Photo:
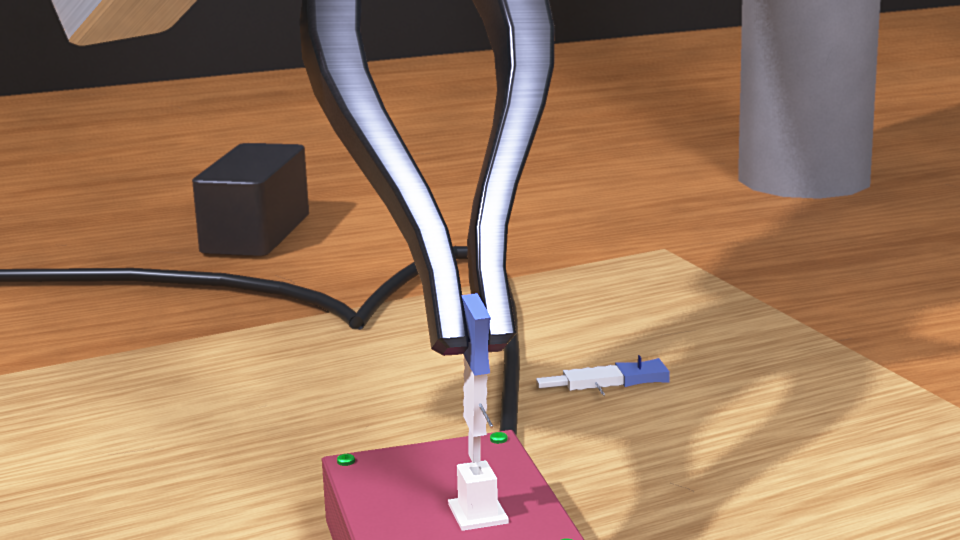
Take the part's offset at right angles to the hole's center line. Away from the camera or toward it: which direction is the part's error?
Away from the camera.

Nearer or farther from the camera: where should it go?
nearer

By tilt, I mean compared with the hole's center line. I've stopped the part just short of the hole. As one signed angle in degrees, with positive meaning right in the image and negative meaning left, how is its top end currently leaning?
2°

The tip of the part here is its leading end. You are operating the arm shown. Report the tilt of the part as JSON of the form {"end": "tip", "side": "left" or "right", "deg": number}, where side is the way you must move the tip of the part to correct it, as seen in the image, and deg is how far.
{"end": "tip", "side": "right", "deg": 2}

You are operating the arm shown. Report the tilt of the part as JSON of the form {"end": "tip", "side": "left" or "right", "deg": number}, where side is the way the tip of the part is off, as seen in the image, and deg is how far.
{"end": "tip", "side": "left", "deg": 2}

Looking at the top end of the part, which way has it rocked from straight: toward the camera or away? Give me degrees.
Toward the camera, 8°
